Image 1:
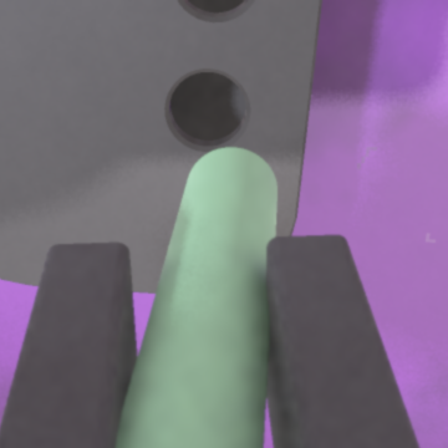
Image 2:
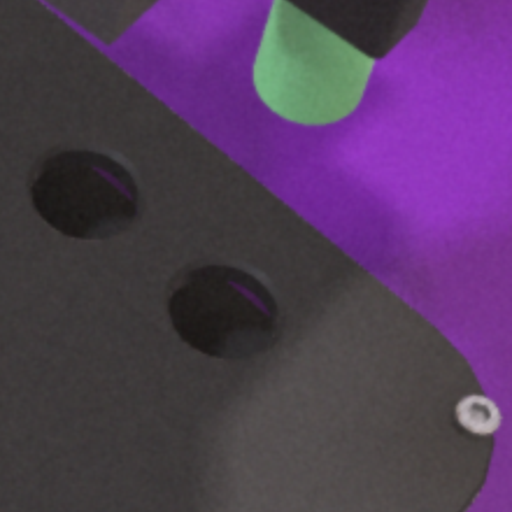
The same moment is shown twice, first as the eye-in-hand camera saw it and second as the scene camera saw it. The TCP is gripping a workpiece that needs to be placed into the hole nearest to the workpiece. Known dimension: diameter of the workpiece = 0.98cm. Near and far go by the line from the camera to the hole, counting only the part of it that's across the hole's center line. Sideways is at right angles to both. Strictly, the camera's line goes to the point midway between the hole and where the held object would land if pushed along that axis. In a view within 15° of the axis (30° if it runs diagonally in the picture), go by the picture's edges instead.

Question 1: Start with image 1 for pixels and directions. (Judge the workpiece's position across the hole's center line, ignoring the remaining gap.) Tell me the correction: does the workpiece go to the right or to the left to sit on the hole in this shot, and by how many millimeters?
To the left, 3.4 millimeters
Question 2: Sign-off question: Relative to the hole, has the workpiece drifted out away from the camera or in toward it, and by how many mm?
In toward the camera, 1.9 mm
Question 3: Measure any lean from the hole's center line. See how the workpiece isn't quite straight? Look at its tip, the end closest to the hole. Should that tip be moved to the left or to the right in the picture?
Left
